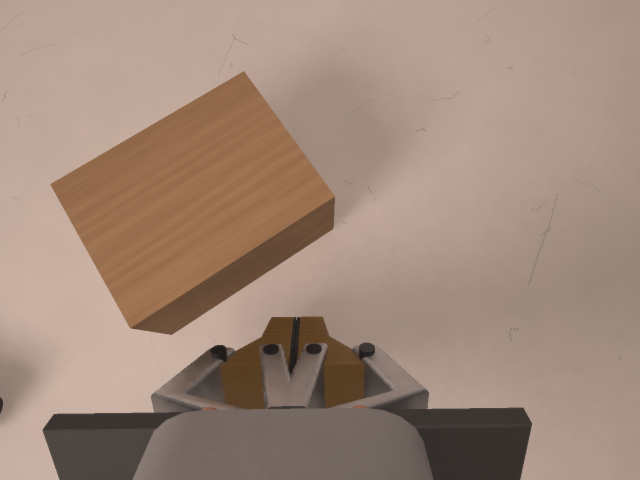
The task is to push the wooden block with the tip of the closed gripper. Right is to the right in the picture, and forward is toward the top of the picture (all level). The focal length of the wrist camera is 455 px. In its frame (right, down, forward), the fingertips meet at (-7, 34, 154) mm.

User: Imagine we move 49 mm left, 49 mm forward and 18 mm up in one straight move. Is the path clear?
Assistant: No.

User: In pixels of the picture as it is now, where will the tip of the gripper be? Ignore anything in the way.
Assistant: (148, 184)

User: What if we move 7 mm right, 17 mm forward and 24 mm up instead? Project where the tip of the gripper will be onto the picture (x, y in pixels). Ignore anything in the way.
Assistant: (317, 276)
